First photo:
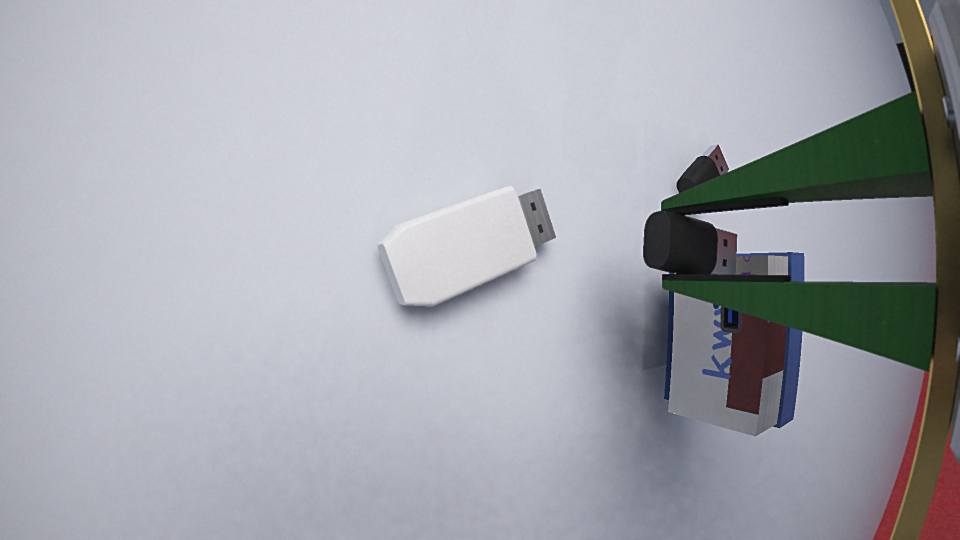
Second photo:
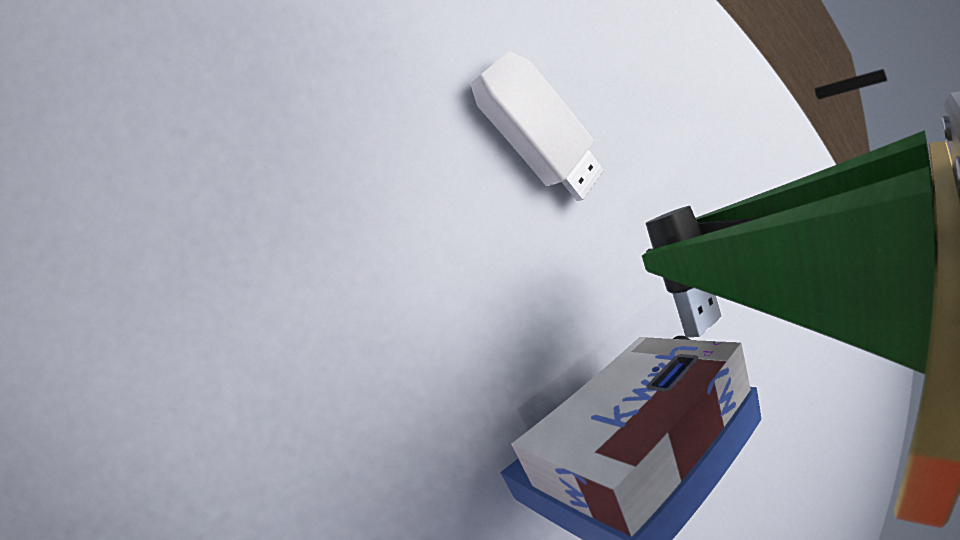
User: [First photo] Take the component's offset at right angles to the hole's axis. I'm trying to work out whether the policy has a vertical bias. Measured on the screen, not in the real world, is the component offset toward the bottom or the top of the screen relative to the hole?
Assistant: Top
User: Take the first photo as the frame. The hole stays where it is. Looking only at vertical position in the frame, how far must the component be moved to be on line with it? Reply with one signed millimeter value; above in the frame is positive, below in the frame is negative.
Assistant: -14 mm
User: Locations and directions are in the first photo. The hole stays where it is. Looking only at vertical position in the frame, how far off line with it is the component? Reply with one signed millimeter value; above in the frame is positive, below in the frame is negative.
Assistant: +14 mm
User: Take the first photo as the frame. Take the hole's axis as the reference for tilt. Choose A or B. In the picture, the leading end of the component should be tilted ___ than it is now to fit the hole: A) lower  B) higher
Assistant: B
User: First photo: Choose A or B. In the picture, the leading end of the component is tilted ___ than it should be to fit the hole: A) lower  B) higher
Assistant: A
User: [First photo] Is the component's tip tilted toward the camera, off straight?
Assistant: Yes.
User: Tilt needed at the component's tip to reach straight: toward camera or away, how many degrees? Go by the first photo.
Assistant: Away, 5°
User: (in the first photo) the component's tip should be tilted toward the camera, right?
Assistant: no
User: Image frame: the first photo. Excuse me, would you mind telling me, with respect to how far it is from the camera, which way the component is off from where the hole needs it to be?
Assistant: Too near the camera
